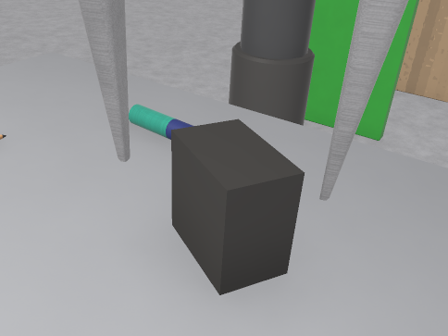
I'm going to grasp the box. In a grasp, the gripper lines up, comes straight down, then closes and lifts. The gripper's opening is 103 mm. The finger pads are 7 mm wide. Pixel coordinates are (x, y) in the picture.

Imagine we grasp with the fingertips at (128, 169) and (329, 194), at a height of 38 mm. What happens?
It's held firmly, and lifts cleanly.
